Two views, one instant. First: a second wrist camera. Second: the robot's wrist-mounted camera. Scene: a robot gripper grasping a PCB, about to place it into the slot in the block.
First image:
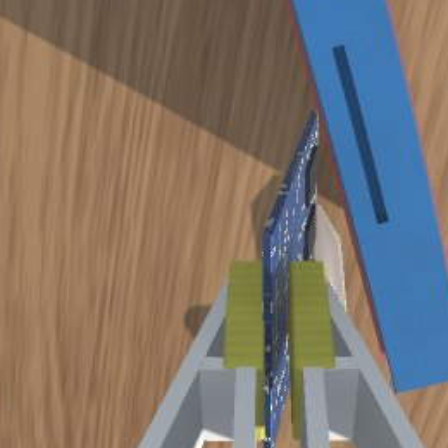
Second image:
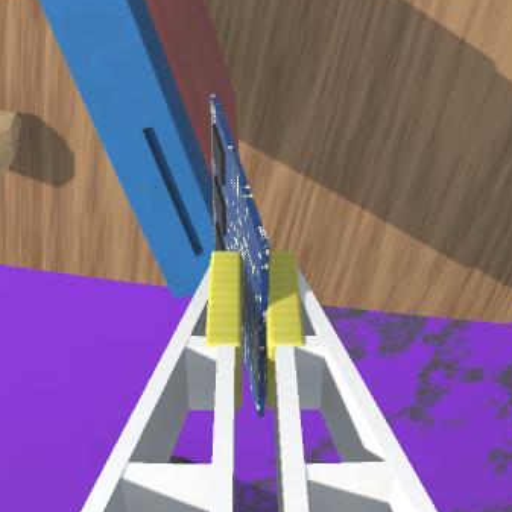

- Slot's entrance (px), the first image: (361, 137)
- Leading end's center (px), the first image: (313, 200)
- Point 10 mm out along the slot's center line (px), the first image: (365, 150)
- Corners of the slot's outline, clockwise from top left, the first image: (331, 47), (343, 44), (388, 221), (377, 224)
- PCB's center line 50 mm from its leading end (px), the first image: (281, 309)
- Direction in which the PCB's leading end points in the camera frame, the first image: [0.17, -0.43, 0.89]
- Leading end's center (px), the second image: (215, 171)
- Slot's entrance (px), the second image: (175, 196)
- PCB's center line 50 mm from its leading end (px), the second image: (249, 291)
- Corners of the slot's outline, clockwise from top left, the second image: (142, 129), (152, 126), (205, 255), (196, 257)
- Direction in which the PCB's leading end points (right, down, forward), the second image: [-0.17, -0.56, 0.81]
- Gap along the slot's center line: 8.2 mm
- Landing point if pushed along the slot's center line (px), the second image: (215, 155)
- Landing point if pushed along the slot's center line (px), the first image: (312, 188)
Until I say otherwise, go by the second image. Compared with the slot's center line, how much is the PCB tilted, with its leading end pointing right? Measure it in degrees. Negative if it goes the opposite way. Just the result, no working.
-8
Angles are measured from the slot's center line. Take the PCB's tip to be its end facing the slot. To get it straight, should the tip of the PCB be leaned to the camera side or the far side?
Lean it 3° to the camera side.
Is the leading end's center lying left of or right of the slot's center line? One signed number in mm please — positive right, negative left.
10.6
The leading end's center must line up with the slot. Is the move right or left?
Left
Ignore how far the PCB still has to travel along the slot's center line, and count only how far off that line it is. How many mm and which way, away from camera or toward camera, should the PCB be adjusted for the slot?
14.1 mm away from the camera.
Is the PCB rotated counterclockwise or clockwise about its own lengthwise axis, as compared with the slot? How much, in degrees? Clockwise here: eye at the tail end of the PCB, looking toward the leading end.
Clockwise, 16°
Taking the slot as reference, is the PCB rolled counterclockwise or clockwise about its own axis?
Clockwise
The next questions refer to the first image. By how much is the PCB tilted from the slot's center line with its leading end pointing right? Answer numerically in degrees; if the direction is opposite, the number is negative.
8
